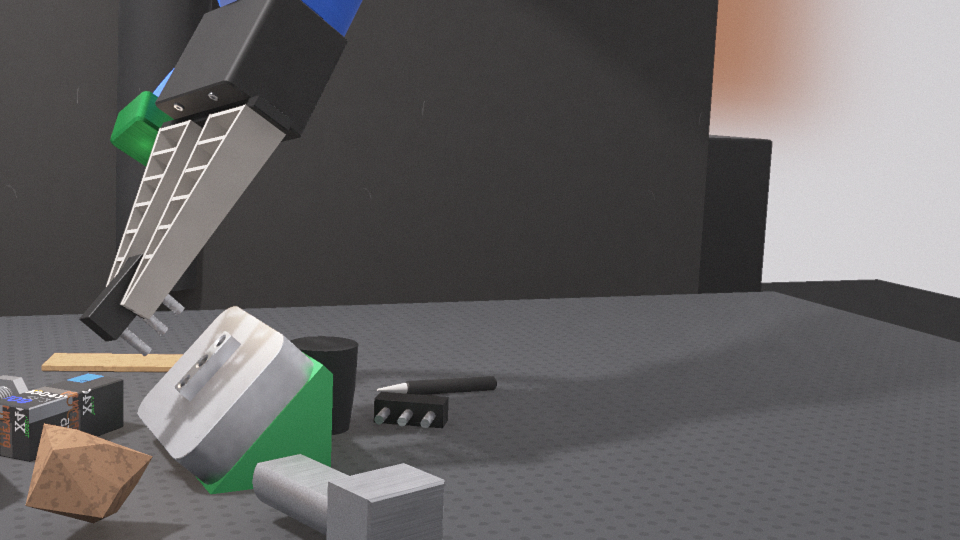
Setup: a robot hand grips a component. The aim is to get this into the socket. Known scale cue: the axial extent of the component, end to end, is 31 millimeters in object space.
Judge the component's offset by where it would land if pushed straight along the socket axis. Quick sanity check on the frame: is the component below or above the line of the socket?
Below
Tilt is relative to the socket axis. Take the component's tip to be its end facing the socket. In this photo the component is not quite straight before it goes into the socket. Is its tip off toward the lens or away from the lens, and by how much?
Toward the lens, 3.6°
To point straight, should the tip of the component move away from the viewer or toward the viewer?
away
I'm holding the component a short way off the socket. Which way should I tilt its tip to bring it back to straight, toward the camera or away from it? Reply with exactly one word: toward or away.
away
